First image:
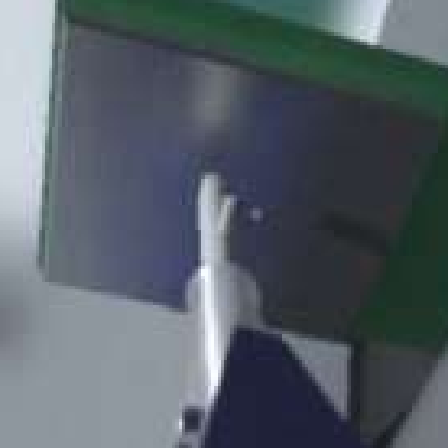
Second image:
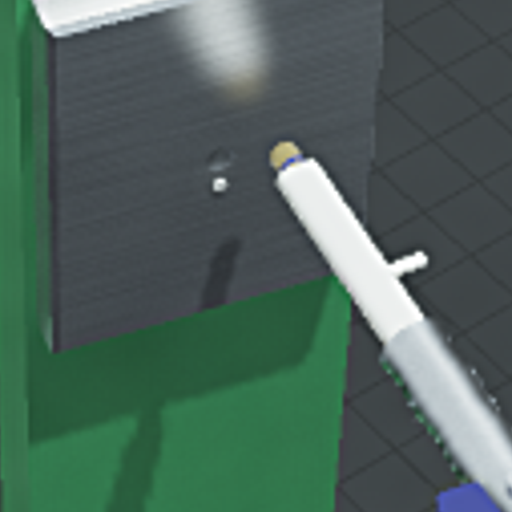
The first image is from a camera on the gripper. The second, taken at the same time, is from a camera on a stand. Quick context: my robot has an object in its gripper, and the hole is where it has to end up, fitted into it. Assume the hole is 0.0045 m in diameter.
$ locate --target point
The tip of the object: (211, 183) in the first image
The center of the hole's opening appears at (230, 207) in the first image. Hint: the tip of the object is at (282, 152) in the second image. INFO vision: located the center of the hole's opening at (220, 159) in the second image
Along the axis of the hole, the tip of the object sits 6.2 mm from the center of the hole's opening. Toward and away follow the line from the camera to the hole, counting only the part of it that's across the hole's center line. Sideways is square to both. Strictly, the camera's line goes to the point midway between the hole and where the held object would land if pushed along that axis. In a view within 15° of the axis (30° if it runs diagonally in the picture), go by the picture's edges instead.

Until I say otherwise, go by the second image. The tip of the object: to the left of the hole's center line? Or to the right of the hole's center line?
Right
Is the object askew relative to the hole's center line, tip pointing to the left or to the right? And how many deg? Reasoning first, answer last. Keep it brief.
Tip at (282, 152)
50 mm back along its center line: (458, 411)
If it were straight, that would be at (430, 413)
The difference has a component of 25.8 px to the right
At about 7.69 px/mm, that's 25.8 / 7.69 = 3.4 mm
Its back end leans asin(3.4 / 50) = 4° that way, so its tip points to the left
=> Left, 4 degrees
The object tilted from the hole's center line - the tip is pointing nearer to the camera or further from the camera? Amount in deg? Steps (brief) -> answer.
If it were straight, the object would be seen about 51° from end-on
It's seen about 55° from end-on
Its back end leans 55 - 51 = 4° further from the camera, so its tip points nearer to the camera
=> Nearer, 4 degrees
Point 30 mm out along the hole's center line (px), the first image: (230, 301)
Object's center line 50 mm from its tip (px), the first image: (226, 346)
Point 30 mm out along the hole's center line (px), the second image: (302, 309)
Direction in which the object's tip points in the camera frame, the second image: [-0.43, -0.70, 0.57]
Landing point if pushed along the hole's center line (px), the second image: (265, 122)
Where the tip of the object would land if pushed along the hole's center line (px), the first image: (212, 167)
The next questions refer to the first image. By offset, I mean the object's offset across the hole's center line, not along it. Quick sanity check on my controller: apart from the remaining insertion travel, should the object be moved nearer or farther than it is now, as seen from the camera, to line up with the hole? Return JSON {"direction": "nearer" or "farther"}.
{"direction": "farther"}
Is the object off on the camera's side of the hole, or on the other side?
the camera's side
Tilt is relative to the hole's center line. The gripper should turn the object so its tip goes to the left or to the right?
So the tip goes to the right.
